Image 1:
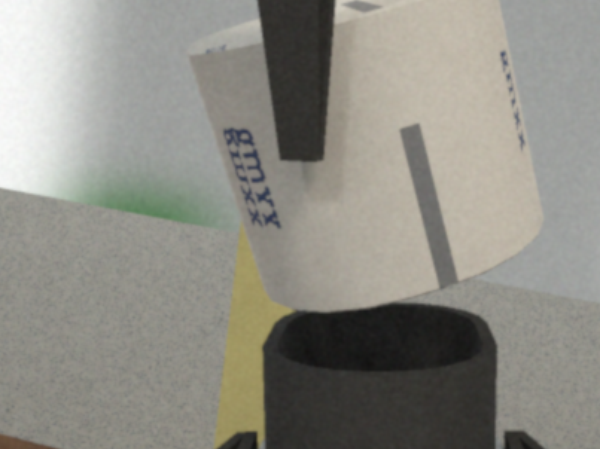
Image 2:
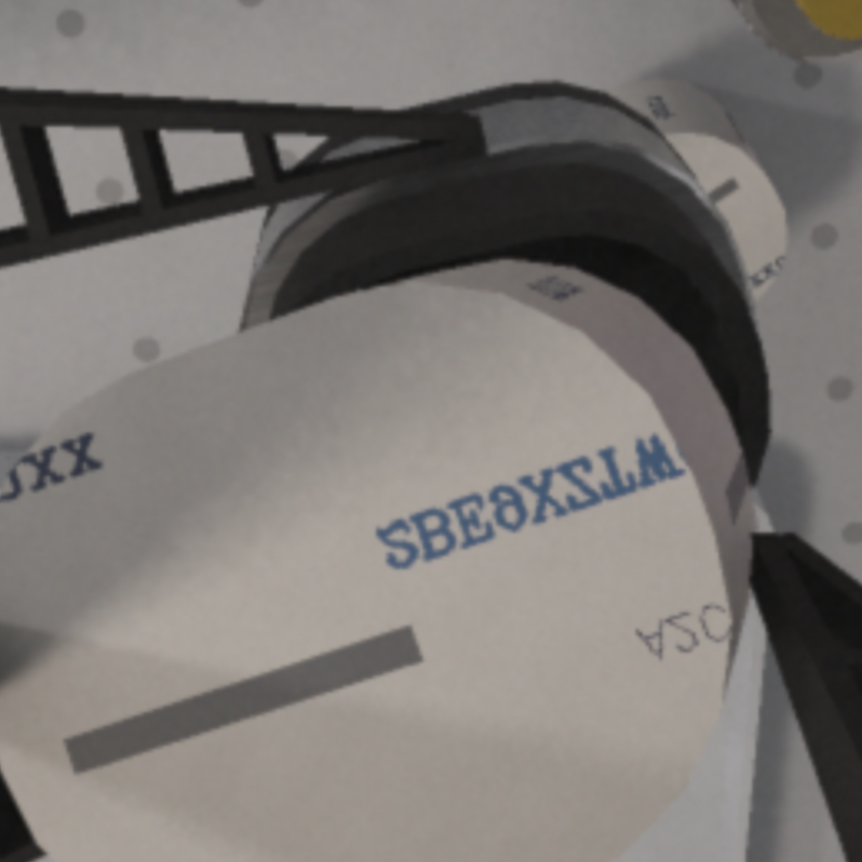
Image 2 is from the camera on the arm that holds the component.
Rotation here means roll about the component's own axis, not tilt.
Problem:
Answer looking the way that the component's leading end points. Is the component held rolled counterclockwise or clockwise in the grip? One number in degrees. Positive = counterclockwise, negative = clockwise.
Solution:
+20
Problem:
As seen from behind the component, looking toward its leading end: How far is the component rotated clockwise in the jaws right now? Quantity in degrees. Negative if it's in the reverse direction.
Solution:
-20
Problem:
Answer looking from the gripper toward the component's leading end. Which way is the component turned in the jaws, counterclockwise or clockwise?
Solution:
Counterclockwise
